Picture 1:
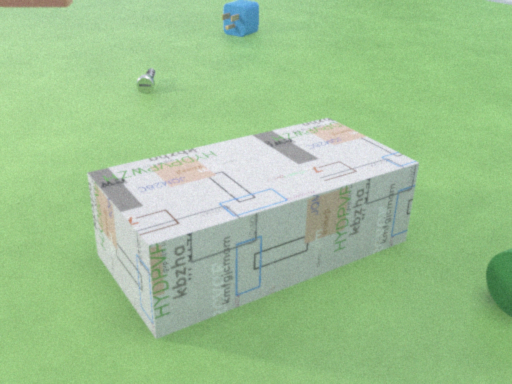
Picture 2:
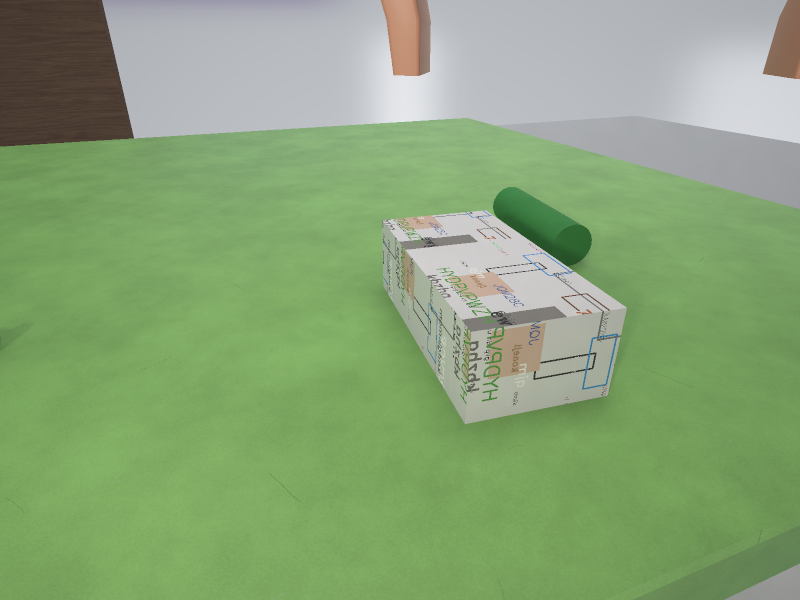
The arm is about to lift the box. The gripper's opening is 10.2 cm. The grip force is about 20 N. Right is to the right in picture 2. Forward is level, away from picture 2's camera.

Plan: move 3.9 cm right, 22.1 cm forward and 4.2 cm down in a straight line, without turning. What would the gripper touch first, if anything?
Nothing
